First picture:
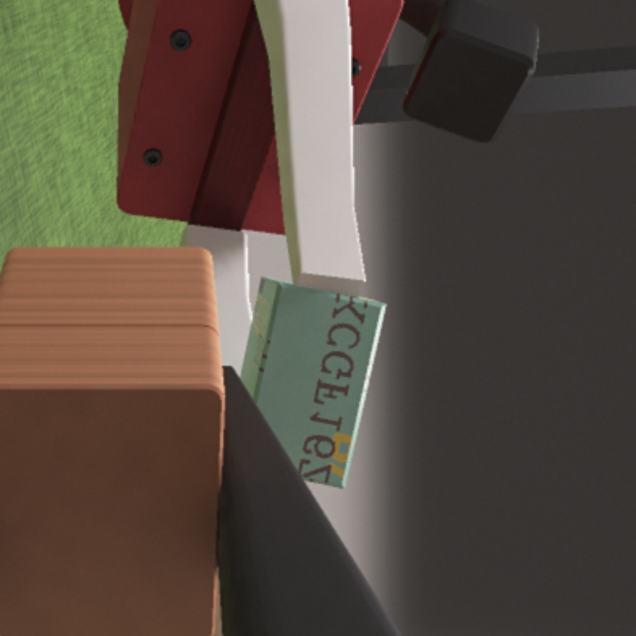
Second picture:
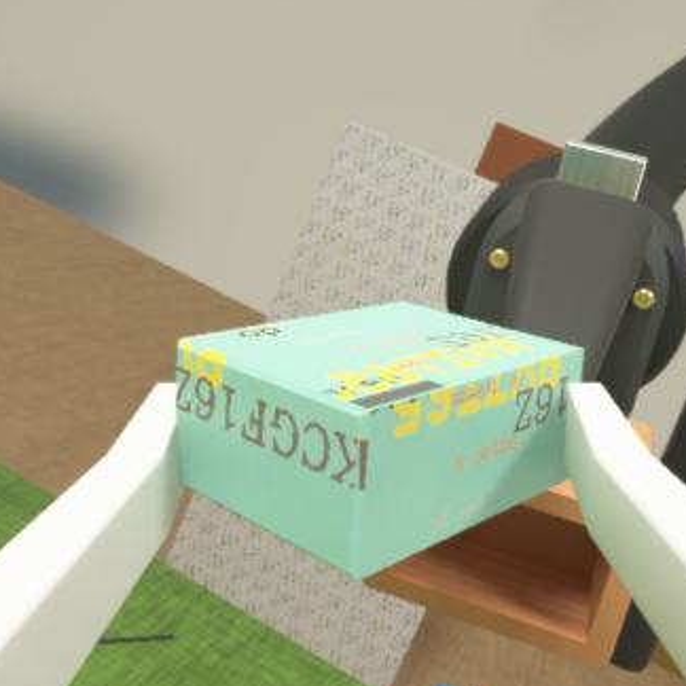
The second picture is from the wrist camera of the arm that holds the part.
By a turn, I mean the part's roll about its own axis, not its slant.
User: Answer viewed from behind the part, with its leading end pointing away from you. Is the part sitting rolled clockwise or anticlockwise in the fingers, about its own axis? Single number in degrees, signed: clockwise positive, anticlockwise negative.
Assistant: 6
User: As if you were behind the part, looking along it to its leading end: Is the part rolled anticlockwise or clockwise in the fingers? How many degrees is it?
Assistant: clockwise, 6 degrees
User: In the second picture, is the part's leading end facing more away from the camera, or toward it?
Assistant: away
